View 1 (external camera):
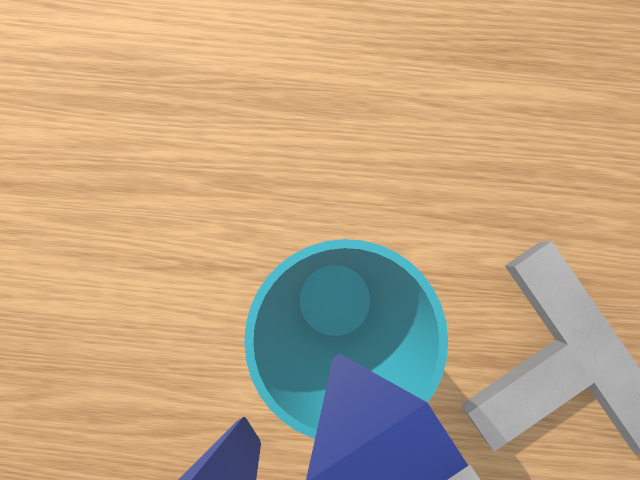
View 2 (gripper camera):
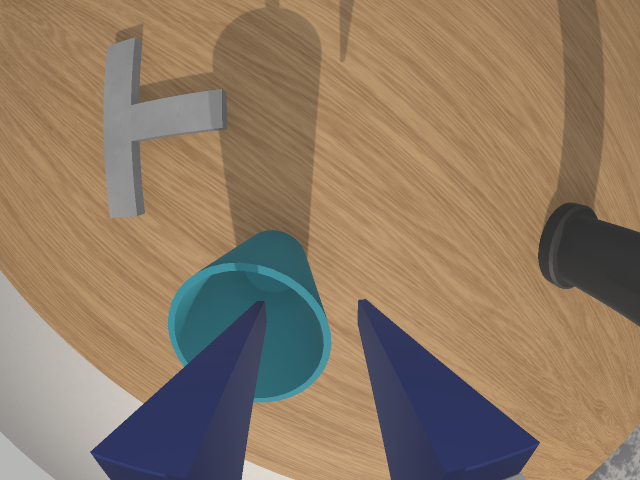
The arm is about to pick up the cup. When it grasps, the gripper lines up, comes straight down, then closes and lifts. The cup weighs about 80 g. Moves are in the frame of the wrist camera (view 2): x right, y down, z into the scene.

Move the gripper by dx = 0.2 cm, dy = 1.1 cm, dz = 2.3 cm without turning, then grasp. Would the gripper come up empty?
No

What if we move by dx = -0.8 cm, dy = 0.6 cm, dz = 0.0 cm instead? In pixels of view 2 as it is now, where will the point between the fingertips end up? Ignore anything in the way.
(295, 323)

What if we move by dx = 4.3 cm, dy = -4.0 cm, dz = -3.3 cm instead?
(428, 220)

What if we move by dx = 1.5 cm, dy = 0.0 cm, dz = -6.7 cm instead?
(362, 372)

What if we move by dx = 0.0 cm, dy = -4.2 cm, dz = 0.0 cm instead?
(311, 220)

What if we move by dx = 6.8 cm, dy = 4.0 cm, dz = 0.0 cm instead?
(441, 380)

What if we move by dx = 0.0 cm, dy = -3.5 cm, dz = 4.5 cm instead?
(313, 237)

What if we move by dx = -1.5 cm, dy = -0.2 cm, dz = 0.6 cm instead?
(280, 304)
